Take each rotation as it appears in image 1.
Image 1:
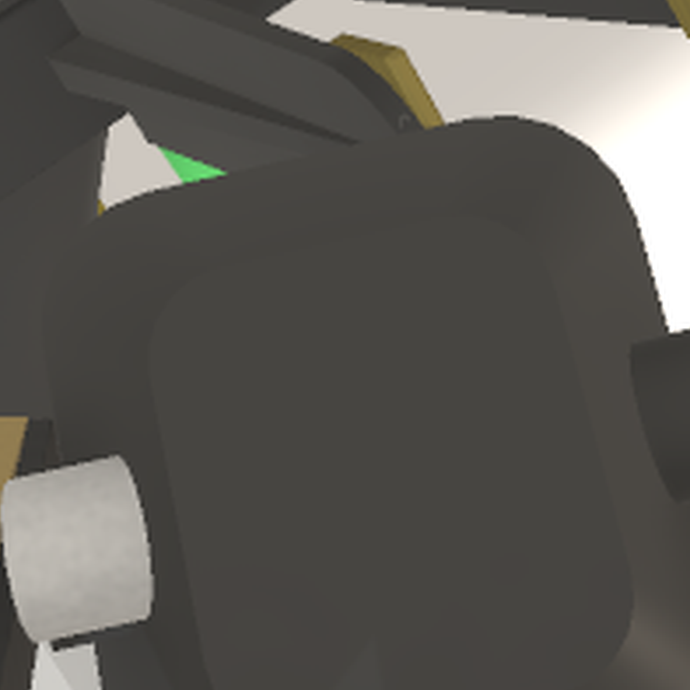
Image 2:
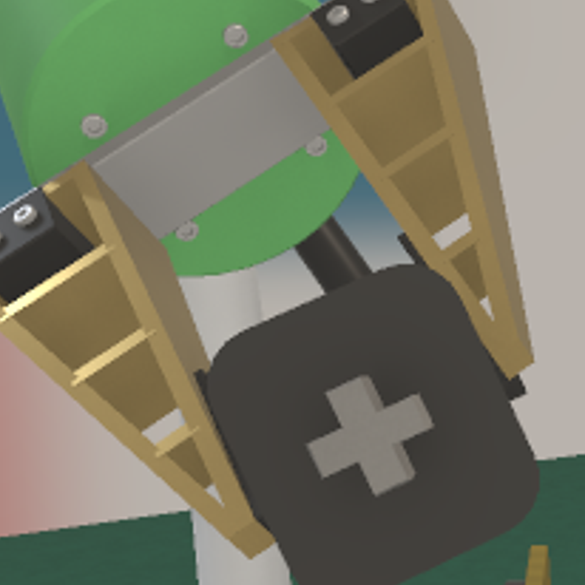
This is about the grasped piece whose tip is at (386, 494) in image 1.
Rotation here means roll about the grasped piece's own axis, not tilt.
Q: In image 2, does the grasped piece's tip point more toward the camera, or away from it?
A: toward
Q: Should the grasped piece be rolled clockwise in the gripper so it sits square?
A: yes
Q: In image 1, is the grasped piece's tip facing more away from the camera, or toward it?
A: away
